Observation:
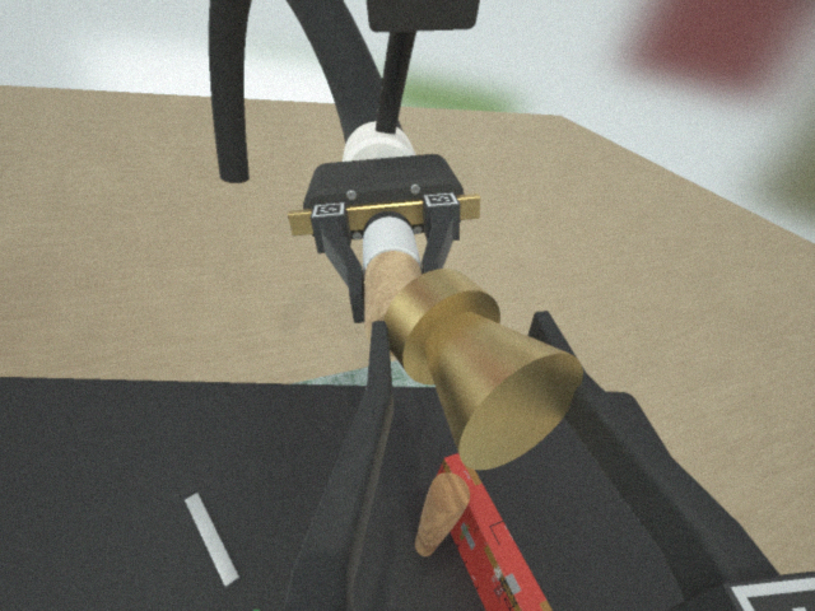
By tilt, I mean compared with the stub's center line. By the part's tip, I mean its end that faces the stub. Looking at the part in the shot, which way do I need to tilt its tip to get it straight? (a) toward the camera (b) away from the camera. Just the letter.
b
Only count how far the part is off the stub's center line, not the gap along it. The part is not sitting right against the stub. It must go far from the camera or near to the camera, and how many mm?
Far from the camera, by 10.0 mm.
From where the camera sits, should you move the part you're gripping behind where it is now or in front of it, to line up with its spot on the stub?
Behind
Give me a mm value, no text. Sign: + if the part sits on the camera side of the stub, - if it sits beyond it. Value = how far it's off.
10.0
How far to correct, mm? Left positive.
10.4 mm
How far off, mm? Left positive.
-10.4 mm
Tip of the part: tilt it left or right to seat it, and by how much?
Right by 22°
